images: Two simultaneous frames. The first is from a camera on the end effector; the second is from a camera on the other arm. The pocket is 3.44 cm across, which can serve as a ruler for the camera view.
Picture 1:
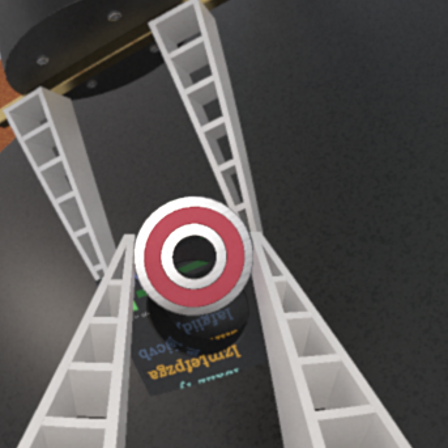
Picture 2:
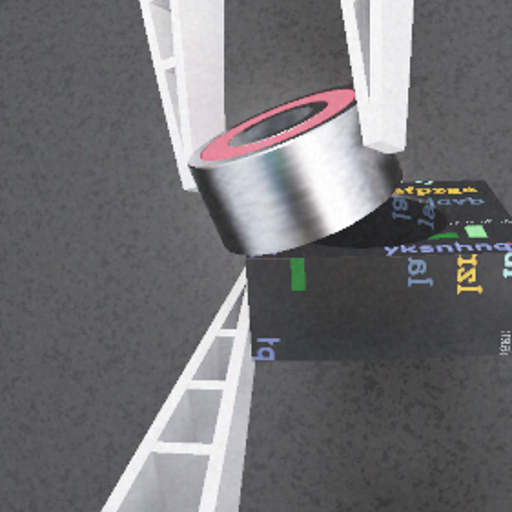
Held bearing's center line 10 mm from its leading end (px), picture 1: (193, 255)
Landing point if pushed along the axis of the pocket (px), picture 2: (313, 253)
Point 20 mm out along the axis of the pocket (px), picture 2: (362, 120)
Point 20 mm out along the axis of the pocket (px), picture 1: (180, 332)
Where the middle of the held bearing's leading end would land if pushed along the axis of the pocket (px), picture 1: (197, 247)
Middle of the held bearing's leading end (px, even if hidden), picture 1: (191, 253)
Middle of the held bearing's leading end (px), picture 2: (311, 205)
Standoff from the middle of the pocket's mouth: 8.9 mm

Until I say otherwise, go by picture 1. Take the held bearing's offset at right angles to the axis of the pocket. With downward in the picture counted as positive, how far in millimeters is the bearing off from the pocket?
-22.0 mm

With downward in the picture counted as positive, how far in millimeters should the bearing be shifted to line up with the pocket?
+22.0 mm

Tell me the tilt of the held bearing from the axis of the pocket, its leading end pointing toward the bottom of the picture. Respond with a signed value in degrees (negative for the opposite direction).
11

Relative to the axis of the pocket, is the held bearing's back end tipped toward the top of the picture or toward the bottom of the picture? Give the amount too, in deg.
Up, 11°
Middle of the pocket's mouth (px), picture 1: (196, 310)
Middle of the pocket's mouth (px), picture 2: (363, 216)
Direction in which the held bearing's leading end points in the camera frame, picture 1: [0.05, 0.15, 0.99]
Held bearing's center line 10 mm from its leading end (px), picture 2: (290, 153)

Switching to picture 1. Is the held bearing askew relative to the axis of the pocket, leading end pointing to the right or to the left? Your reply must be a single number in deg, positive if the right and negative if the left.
-17

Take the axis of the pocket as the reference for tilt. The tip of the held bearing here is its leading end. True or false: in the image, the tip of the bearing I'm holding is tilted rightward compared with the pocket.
False

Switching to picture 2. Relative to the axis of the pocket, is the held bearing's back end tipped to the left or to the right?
Left
